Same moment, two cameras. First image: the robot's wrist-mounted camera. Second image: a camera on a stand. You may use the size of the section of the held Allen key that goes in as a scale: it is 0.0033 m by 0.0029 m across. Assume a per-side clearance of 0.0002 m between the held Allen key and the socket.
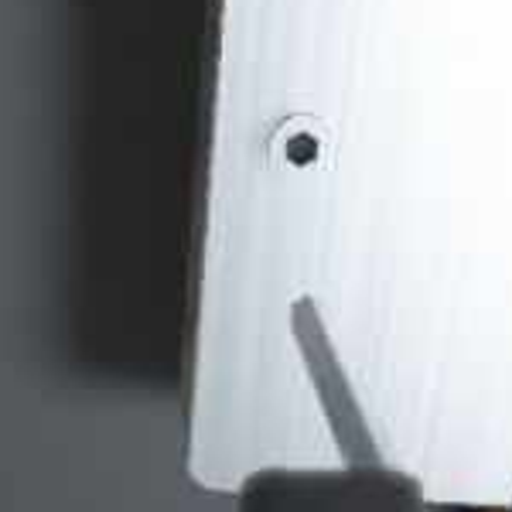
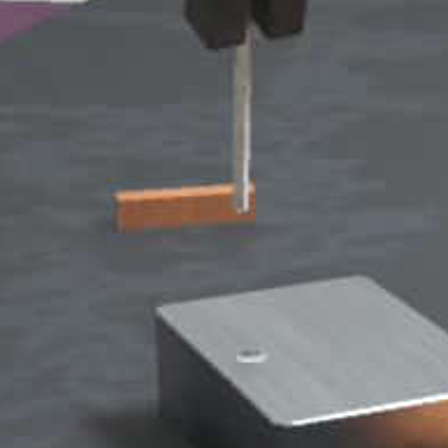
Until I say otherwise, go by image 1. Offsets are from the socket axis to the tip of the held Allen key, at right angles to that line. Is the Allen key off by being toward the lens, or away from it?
Away from the lens, 2 mm.

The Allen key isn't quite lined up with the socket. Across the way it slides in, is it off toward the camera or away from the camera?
away

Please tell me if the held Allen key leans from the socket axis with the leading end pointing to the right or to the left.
left

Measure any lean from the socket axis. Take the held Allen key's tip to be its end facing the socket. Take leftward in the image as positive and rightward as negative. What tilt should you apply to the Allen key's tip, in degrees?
-3.3°

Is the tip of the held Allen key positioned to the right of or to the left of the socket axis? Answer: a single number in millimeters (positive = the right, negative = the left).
-4
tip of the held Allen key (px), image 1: (307, 312)
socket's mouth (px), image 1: (301, 149)
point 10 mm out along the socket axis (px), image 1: (312, 179)
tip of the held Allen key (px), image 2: (240, 209)
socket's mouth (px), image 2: (250, 353)
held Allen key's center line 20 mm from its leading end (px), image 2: (241, 117)
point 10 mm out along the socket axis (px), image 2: (249, 308)
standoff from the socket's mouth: 33 mm
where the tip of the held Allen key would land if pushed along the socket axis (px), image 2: (246, 359)
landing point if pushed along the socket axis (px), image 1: (273, 184)
